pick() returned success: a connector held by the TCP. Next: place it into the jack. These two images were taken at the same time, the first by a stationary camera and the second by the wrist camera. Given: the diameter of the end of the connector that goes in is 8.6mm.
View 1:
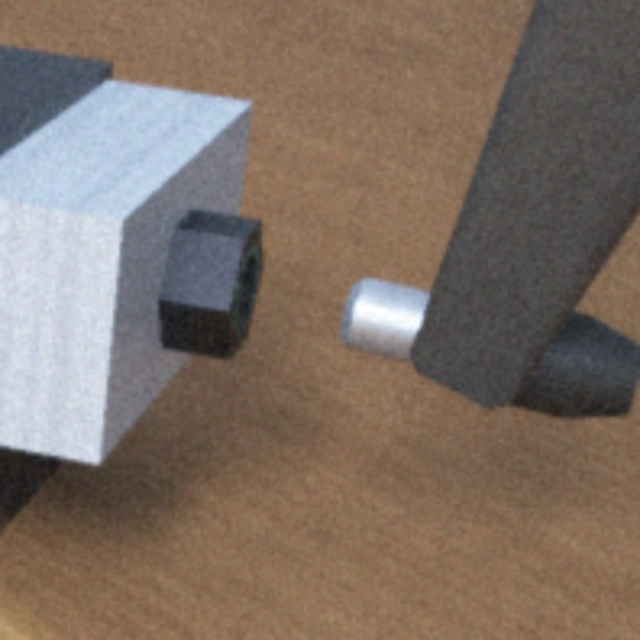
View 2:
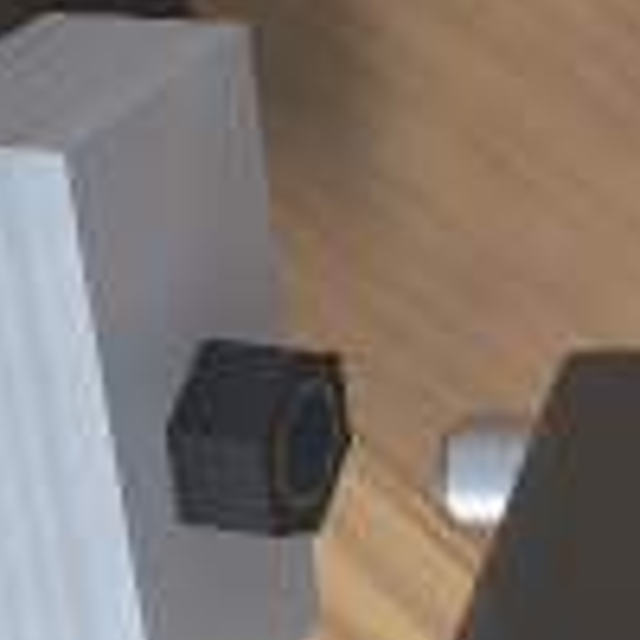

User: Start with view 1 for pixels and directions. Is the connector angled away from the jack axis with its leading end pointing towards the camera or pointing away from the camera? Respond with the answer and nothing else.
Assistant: towards
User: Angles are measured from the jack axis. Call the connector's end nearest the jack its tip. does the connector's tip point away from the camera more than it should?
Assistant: no
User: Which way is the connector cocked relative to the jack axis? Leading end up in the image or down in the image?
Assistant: up
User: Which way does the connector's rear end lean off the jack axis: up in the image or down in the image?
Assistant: down
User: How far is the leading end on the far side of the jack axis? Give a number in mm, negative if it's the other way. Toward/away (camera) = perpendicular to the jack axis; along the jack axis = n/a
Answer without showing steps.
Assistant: -1
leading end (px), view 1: [346, 310]
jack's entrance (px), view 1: [246, 290]
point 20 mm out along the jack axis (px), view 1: [411, 319]
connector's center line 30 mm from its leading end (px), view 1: [599, 372]
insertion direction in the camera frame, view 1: [-0.94, -0.20, 0.26]
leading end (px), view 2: [448, 466]
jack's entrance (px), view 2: [308, 442]
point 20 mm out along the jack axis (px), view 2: [537, 472]
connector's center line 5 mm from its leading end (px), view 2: [507, 468]
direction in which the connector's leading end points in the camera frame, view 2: [-0.97, 0.01, 0.26]
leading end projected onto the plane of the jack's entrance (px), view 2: [309, 448]
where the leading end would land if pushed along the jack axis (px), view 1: [244, 292]
